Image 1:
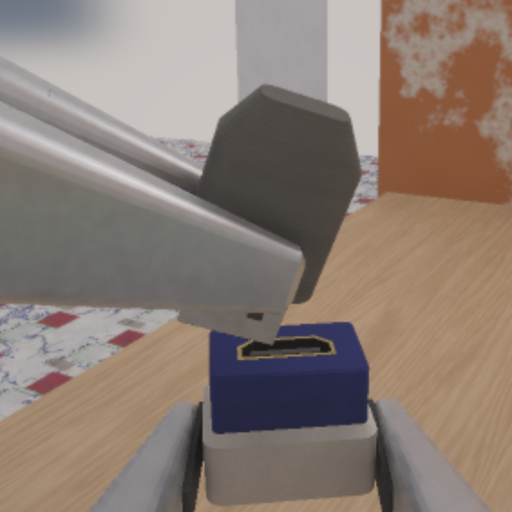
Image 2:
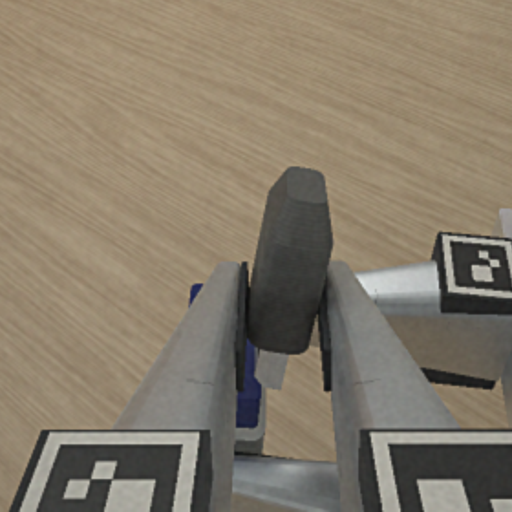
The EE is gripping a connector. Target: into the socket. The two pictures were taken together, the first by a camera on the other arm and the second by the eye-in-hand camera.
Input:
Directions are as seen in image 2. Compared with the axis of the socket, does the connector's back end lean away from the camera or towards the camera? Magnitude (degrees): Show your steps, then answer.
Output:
If it were straight, the connector would be seen about 31° from end-on
It's seen about 50° from end-on
Its back end leans 50 - 31 = 19° away from the camera, so its leading end points towards the camera
So: Away, 19 degrees
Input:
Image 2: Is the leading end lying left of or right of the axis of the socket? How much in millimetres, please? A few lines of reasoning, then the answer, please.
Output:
Leading end at [267, 359], socket at [223, 337]
Gap along the axis ≈ 9.1 mm
Pushed straight in, it lands at [264, 386]
Its miss has a component of 44.3 px right
Scale that way ≈ 5.33 px/mm
Offset = 44.3 / 5.33 = 8.3 mm
So: Right, 8.3 mm
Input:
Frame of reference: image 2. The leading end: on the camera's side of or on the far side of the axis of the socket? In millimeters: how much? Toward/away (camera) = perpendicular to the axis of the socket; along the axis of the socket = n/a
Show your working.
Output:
Image 2: leading end at [267, 359], socket at [223, 337]
Image 1: leading end at [225, 325], socket at [285, 347]
Let g be the gap along the axis, d the offset away from image 2's camera, and s the offset to the right in image 2
s ≈ 8.3 mm
In image 2 it looks -3.3 mm out along the axis: 0.53 g + 0.85 d - 0.05 s = -3.3
In image 1 it looks 3.2 mm out along the axis: 0.86 g + 0.03 d - 0.52 s = 3.2
Solving: g = 9.1 mm, d = -9.0 mm
So: Camera's side, 9.0 mm
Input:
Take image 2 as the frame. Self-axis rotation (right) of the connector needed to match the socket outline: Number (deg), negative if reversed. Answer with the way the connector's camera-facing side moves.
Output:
+2
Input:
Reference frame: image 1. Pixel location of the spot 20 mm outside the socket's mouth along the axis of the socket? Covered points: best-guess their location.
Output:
[284, 230]
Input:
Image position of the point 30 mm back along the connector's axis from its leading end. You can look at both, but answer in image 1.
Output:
[293, 136]
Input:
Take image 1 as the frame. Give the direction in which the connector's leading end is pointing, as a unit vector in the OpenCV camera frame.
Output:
[-0.32, 0.86, 0.40]
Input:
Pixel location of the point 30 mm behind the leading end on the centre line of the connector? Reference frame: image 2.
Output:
[300, 209]
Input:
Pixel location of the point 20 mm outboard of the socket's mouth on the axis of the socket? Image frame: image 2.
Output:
[227, 273]
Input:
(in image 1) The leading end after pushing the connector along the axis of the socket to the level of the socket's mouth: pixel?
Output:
[227, 379]
